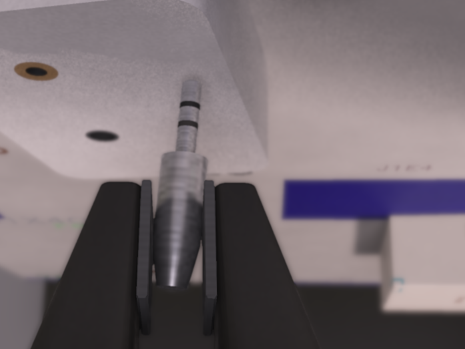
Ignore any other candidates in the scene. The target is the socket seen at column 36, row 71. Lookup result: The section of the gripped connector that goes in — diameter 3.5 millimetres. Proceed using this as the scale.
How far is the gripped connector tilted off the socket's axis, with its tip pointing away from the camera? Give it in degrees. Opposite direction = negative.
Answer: -1
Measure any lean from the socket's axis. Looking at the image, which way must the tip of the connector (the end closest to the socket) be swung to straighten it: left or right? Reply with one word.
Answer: left
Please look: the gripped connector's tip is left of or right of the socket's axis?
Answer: right
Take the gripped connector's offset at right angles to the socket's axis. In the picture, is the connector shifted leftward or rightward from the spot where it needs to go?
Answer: It's shifted rightward.
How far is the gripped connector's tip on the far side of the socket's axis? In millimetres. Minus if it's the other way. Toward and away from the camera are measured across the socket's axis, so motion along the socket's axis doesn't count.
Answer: -9
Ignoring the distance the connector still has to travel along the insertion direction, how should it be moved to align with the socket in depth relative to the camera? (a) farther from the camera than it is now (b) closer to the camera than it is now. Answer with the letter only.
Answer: a
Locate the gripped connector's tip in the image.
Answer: (192, 82)
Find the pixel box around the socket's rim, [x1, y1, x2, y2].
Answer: [25, 66, 47, 76]
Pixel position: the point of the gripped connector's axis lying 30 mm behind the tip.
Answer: (175, 252)
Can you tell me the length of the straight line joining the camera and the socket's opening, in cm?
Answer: 13.4 cm
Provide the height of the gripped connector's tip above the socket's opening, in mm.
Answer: 4 mm
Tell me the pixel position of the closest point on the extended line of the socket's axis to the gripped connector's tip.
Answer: (34, 90)
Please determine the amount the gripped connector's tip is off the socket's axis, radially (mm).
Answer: 29 mm
